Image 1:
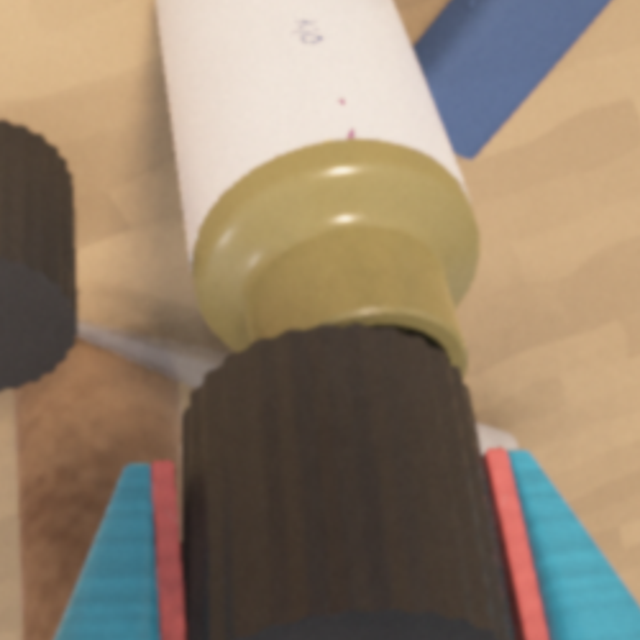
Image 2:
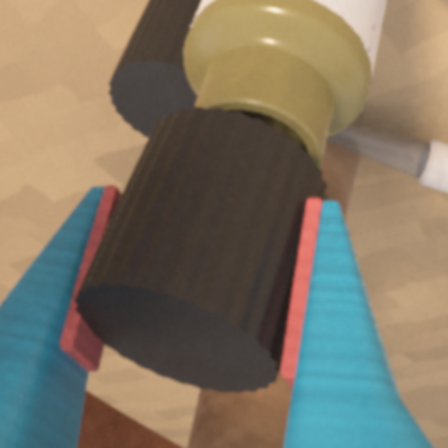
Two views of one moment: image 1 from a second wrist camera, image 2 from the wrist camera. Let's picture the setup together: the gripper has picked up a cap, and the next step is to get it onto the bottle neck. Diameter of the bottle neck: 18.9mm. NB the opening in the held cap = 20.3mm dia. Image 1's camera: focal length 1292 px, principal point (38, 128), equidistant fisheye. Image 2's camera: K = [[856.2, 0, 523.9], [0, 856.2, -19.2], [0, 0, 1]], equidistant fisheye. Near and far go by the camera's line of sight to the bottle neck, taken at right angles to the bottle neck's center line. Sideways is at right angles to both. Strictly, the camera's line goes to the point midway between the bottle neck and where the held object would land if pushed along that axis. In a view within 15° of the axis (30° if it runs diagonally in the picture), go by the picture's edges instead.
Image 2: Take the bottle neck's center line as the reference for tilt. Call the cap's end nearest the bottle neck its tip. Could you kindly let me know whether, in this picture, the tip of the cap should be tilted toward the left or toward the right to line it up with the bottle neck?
The tip should be tilted toward the left.
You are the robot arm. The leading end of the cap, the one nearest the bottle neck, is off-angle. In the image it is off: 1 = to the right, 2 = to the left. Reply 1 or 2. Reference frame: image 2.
1
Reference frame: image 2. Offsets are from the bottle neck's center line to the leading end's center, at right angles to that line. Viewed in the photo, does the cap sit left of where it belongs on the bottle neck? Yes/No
Yes
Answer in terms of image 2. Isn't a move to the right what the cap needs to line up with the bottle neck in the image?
Yes
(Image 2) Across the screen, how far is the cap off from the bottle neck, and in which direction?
1.3 mm to the left
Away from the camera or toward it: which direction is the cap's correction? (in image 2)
Toward the camera.
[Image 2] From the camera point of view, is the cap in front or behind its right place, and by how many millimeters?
Behind, 4.8 mm
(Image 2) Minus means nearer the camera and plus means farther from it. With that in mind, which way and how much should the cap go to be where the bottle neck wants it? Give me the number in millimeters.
-4.8 mm
